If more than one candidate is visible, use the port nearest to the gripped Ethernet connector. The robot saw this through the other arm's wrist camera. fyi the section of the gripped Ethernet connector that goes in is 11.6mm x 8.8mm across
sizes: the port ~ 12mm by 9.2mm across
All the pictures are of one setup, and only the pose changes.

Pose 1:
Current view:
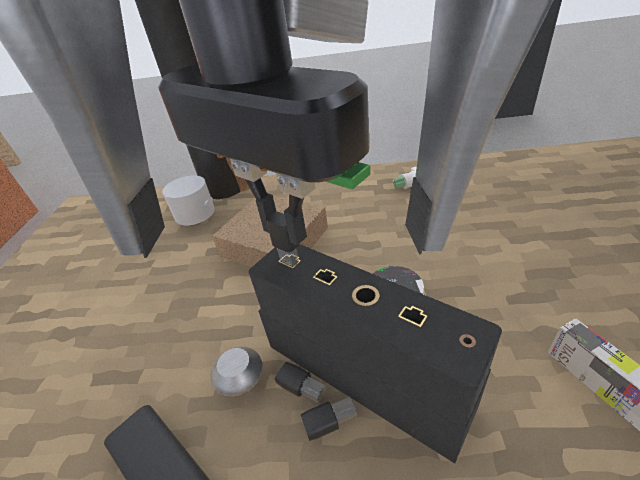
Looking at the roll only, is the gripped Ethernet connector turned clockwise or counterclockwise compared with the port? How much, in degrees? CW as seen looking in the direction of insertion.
0.0 degrees
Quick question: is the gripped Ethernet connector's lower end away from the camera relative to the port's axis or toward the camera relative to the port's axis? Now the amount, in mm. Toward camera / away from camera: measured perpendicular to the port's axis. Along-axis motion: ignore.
0 mm
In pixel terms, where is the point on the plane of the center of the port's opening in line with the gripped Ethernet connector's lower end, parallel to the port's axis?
(289, 261)
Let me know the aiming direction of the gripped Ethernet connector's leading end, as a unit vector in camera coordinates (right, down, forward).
[0.12, 0.76, 0.64]

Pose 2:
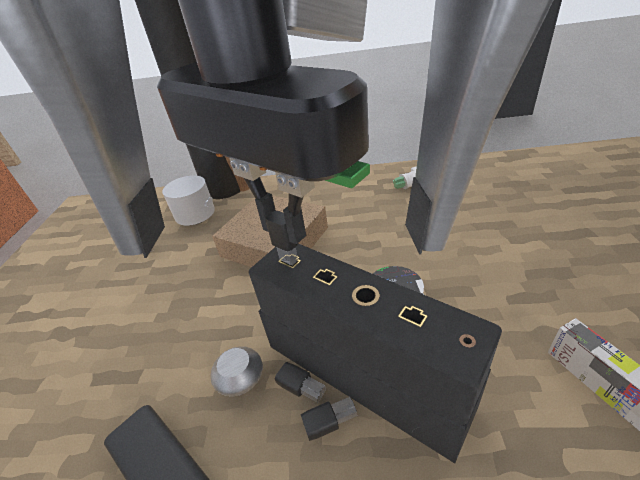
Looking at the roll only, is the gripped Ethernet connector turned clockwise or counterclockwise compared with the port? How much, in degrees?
0.0 degrees
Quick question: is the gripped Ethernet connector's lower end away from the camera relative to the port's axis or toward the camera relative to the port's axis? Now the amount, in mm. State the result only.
0 mm
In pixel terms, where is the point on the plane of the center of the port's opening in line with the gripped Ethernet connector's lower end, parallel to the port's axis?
(289, 261)
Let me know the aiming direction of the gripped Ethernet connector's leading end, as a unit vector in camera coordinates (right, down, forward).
[0.12, 0.77, 0.63]
